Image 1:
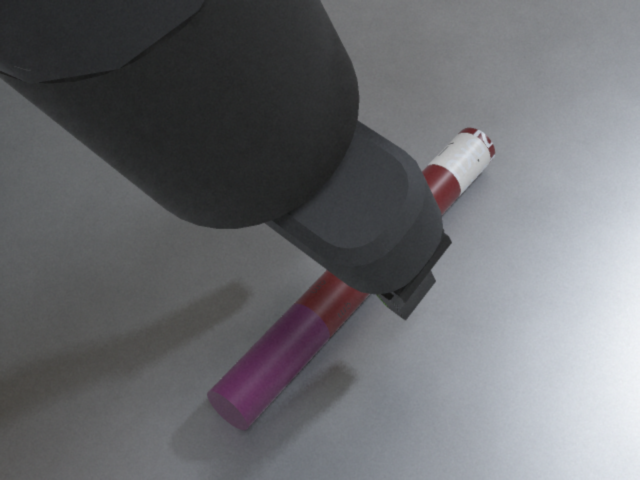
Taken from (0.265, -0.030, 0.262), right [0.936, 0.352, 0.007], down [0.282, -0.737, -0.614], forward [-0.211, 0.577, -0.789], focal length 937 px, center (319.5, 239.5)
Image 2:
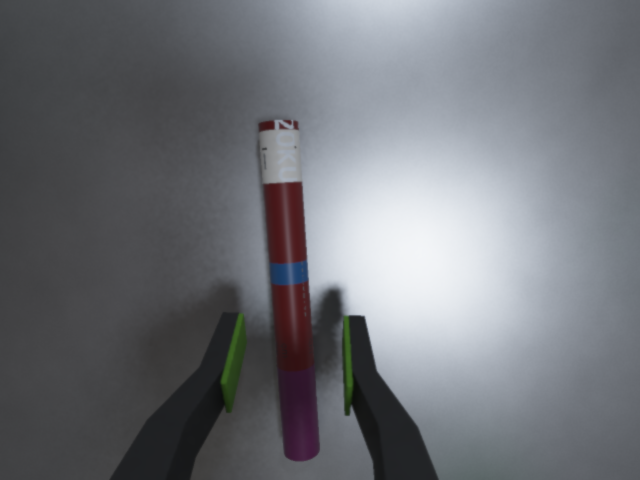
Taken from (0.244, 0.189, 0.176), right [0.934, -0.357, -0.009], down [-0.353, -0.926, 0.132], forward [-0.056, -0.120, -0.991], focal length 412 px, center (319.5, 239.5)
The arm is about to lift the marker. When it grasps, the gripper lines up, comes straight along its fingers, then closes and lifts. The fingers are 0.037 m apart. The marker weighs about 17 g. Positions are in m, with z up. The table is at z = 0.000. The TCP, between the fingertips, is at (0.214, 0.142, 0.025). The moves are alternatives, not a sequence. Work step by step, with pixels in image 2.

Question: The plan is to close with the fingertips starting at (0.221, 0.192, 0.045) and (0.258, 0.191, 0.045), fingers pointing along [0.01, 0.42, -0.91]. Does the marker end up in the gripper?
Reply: Open fingertips: (253, 203) and (364, 162)
Their height above the table: 0.045 m
Way in: clear.
Between the pads: nothing. They close 0.029 m short of it.
Answer: No.

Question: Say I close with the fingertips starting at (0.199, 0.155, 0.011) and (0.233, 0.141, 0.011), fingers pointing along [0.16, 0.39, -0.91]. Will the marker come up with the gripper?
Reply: Open fingertips: (251, 301) and (341, 303)
Their height above the table: 0.011 m
Way in: clear.
The fingers overlap it by 0.009 m from their tips.
Width at the pads: 0.015 m
Once gripped, the pads press on it about 10° from head-on.
Weight: about 17 g
Center of mass: (290, 295)
The pads can hold that.
Answer: Yes.

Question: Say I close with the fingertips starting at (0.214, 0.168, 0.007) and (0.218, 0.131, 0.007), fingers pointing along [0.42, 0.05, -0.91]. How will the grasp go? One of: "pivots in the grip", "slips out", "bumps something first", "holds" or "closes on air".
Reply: Open fingertips: (275, 259) and (316, 335)
Their height above the table: 0.007 m
Way in: a finger hits the marker at (293, 362).
Answer: bumps something first

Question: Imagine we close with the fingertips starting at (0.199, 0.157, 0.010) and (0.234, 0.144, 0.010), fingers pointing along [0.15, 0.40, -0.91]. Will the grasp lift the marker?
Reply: Open fingertips: (251, 297) and (340, 296)
Their height above the table: 0.010 m
Way in: clear.
The fingers overlap it by 0.010 m from their tips.
Width at the pads: 0.015 m
Once gripped, the pads press on it about 5° from head-on.
Weight: about 17 g
Center of mass: (290, 295)
The pads can hold that.
Answer: Yes

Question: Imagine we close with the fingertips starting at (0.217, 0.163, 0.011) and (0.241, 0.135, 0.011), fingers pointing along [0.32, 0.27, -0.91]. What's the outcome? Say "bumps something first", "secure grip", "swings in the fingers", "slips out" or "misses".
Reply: Open fingertips: (286, 268) and (365, 310)
Their height above the table: 0.011 m
Way in: a finger hits the marker at (276, 285).
Answer: bumps something first
